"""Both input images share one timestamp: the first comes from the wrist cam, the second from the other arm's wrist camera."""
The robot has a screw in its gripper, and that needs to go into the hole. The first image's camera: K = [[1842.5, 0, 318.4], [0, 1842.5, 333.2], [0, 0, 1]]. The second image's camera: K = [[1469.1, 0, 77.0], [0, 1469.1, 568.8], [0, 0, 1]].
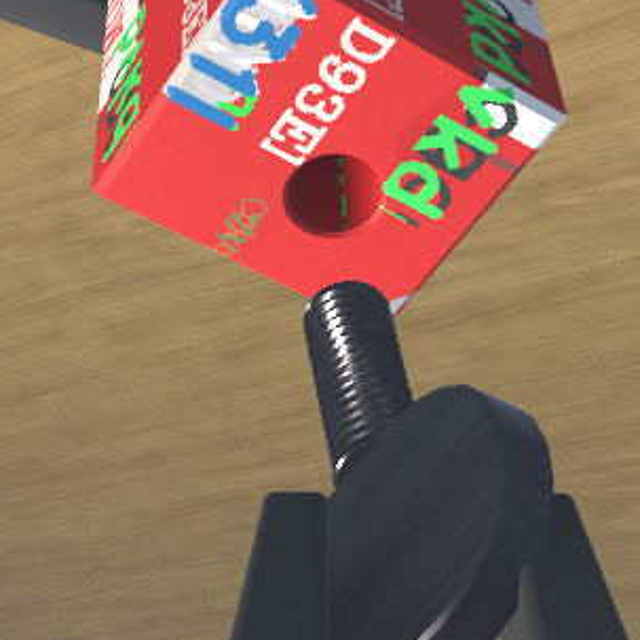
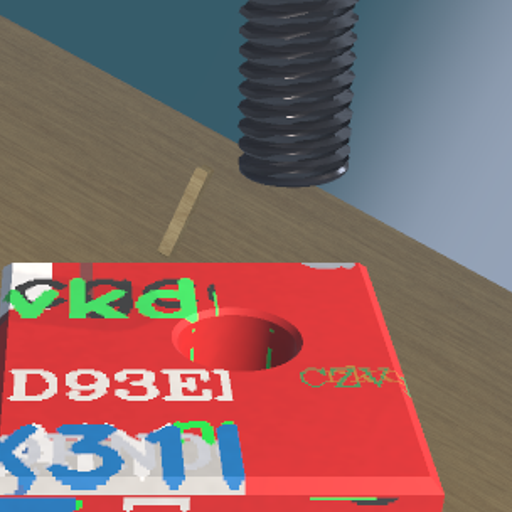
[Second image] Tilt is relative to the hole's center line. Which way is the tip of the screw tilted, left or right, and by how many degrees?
Right, 3 degrees
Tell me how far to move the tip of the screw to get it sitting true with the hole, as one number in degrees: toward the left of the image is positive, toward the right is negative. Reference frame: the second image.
3°
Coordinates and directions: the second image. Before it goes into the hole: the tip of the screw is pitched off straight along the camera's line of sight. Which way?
Toward the lens
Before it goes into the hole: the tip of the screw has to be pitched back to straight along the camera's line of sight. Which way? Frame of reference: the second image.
Away from the lens
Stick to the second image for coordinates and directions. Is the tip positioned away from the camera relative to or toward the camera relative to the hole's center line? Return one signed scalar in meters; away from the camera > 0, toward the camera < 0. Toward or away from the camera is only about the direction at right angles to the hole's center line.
0.0024
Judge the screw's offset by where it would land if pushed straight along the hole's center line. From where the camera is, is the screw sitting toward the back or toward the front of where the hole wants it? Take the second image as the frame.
back
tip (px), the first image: (346, 313)
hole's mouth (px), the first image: (334, 196)
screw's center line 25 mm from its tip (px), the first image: (407, 590)
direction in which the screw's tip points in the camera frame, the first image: [-0.13, -0.63, 0.77]
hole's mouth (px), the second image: (237, 338)
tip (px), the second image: (293, 169)
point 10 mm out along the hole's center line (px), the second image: (250, 165)
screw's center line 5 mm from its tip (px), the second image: (296, 73)
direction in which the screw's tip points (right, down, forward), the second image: [0.05, 0.83, 0.56]
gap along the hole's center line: 0.0089 m
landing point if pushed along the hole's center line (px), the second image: (279, 320)
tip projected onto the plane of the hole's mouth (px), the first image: (339, 234)
